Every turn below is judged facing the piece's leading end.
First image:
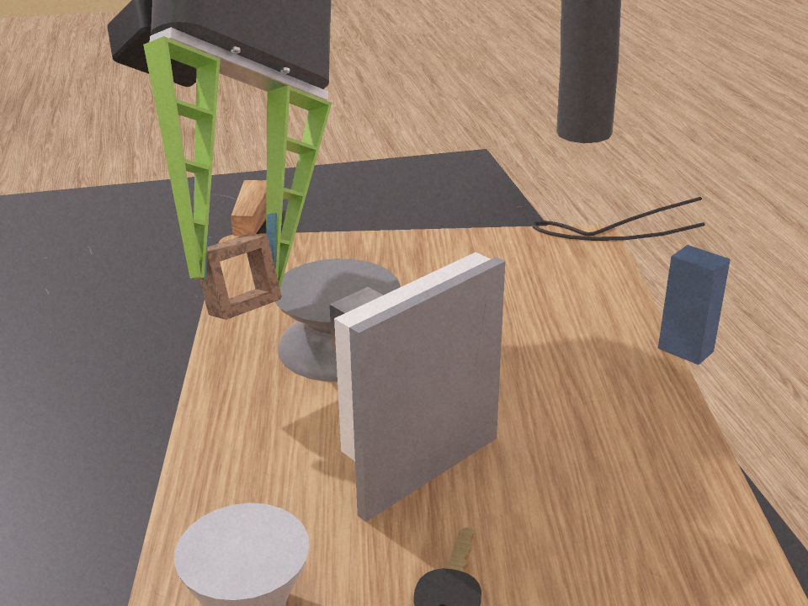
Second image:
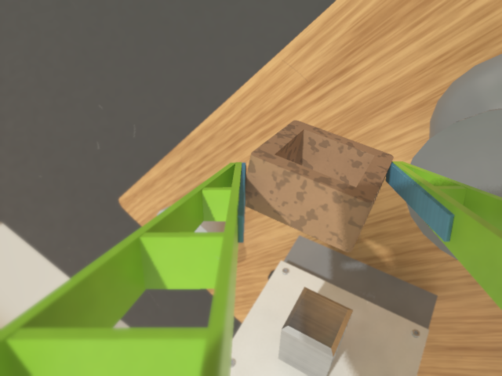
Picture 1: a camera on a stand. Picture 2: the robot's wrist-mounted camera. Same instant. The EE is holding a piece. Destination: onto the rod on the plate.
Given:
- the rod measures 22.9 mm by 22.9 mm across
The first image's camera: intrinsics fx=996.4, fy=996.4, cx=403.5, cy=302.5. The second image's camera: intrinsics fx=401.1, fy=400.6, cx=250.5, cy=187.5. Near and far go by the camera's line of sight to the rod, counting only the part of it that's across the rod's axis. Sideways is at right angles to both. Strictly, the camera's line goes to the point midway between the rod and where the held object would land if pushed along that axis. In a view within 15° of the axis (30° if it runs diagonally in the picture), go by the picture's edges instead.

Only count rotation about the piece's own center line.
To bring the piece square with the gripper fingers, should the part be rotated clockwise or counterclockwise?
clockwise
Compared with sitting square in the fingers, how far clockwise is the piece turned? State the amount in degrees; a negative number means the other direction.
-27
